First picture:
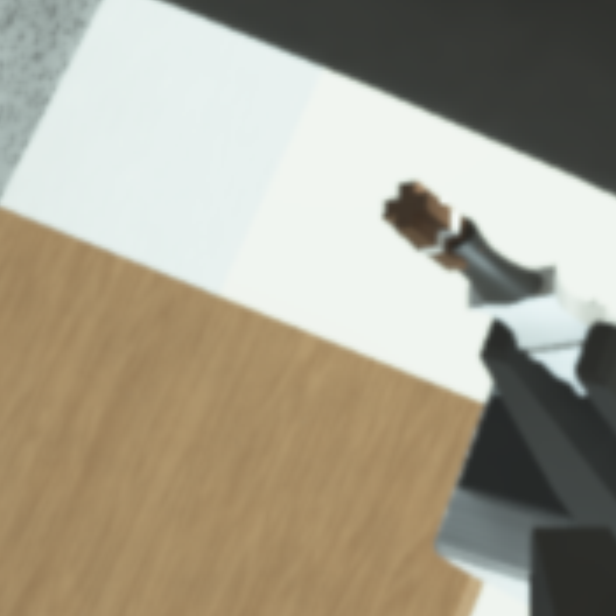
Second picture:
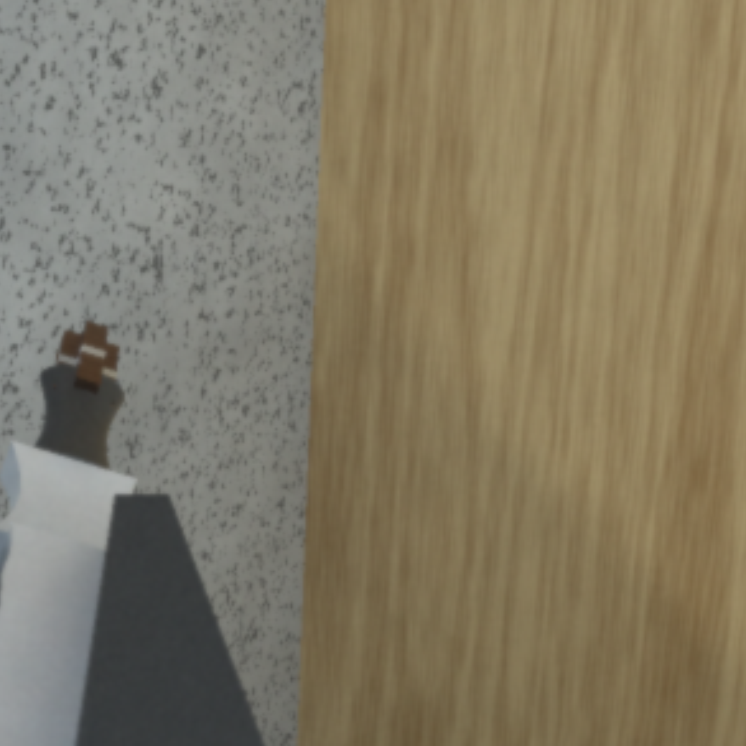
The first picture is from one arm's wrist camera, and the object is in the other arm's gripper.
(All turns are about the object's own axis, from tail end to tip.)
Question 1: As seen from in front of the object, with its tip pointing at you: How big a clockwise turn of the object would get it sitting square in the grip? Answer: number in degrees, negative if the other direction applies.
19
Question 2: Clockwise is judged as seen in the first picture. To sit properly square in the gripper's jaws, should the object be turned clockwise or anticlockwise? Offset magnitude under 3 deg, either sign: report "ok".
Clockwise
